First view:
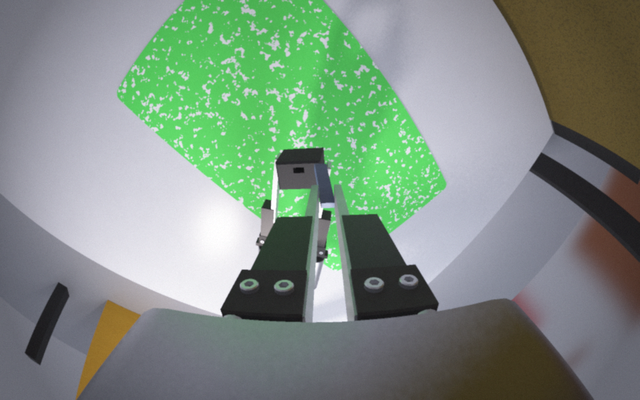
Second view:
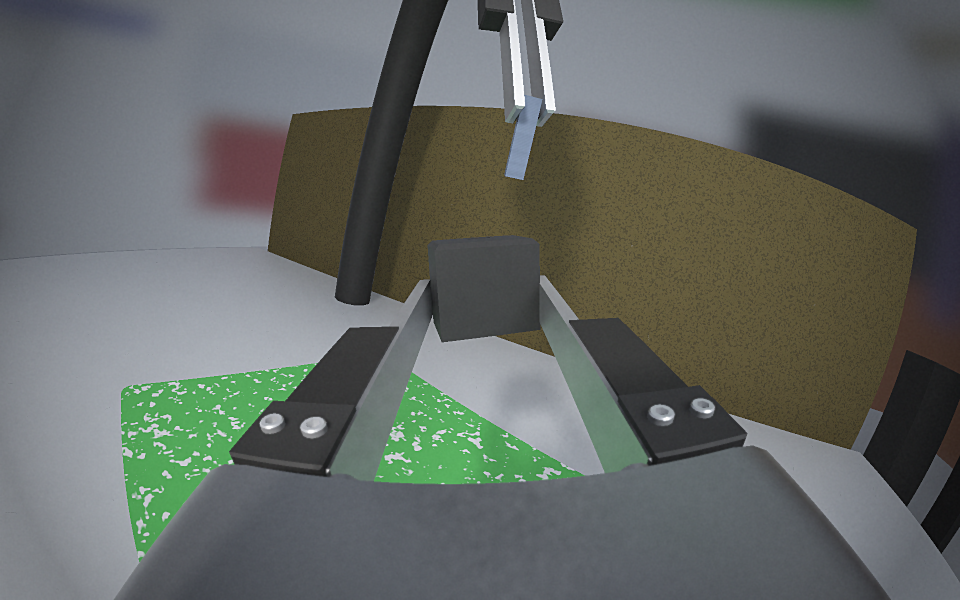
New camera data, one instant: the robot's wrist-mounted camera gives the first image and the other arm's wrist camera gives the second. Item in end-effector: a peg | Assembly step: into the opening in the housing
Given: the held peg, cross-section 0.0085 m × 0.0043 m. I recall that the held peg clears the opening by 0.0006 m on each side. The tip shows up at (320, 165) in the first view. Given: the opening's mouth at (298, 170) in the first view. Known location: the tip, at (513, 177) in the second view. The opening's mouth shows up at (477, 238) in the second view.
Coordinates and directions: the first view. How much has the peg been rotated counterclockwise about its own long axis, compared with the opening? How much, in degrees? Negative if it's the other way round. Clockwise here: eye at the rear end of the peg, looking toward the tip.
-9
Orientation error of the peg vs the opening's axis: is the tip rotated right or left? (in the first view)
Left
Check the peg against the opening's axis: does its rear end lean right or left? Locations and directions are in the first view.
Right
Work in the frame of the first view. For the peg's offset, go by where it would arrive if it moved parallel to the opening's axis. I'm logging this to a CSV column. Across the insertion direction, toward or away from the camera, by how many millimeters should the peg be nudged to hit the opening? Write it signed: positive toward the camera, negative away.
-21
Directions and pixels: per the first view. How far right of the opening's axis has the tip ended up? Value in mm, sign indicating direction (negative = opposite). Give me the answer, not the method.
15
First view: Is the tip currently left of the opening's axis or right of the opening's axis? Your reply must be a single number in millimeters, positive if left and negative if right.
-15
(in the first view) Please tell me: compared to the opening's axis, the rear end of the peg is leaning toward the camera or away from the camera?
Away
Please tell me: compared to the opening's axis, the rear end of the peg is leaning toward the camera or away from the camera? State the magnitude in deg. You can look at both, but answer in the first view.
Away, 12°
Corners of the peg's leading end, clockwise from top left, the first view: (314, 163), (326, 163), (325, 168), (314, 168)
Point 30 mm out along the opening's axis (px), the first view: (292, 186)
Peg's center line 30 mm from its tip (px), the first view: (326, 195)
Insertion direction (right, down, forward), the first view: [0.08, -0.51, 0.86]
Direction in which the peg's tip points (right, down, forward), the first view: [-0.12, -0.72, 0.68]
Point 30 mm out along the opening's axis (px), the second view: (474, 166)
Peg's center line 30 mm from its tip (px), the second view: (528, 115)
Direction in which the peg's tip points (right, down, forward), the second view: [-0.20, 0.87, 0.45]
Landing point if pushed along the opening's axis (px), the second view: (516, 233)
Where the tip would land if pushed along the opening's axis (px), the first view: (322, 153)
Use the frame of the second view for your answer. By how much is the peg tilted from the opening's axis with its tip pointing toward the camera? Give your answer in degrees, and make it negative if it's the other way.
-13
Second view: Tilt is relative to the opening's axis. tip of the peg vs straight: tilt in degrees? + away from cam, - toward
+13°
